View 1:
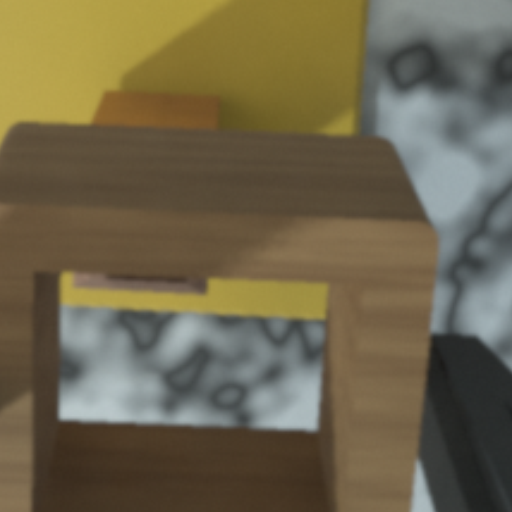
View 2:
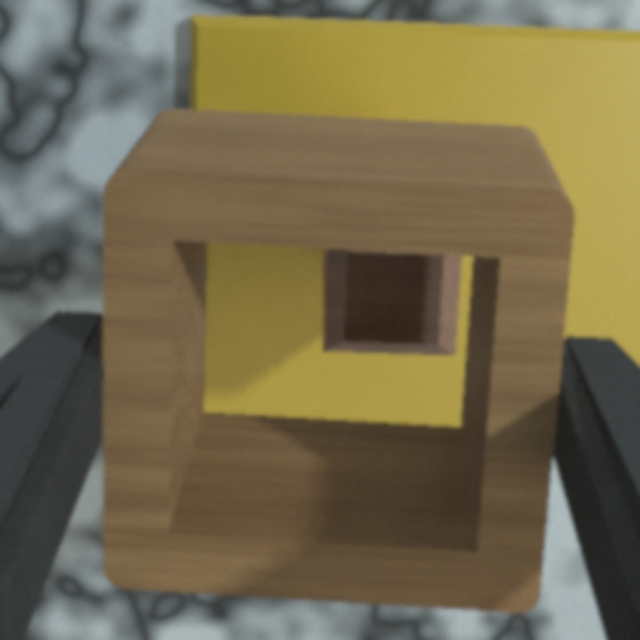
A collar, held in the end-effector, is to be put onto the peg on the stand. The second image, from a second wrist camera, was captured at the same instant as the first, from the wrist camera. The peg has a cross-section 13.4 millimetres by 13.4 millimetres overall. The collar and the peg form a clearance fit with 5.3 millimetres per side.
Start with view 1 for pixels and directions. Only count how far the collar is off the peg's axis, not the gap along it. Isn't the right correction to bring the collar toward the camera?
Yes

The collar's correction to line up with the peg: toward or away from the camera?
Toward

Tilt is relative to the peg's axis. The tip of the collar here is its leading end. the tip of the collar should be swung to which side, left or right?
right

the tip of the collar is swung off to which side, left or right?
left

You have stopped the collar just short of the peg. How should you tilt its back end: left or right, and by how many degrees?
Left, 2°

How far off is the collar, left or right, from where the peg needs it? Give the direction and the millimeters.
6 mm right
